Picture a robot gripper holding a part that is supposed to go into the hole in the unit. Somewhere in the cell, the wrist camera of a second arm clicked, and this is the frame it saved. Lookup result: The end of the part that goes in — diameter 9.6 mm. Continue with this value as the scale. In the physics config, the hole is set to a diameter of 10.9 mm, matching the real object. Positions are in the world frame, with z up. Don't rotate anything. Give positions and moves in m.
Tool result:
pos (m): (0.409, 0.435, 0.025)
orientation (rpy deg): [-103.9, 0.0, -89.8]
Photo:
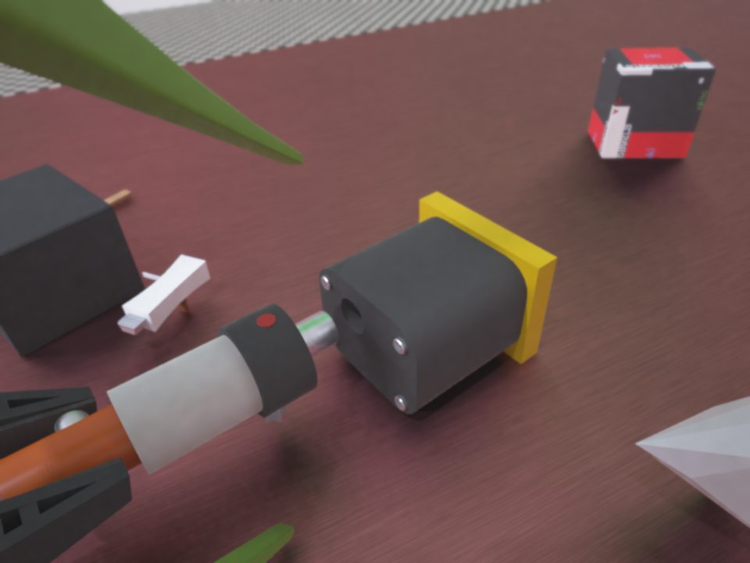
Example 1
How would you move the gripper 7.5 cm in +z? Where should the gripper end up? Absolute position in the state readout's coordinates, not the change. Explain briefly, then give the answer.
Now at (0.409, 0.435, 0.025)
Move by (0.000, 0.000, 0.075)
x: 0.409 + 0.000 = 0.409
y: 0.435 + 0.000 = 0.435
z: 0.025 + 0.075 = 0.100
Answer: (0.409, 0.435, 0.100)
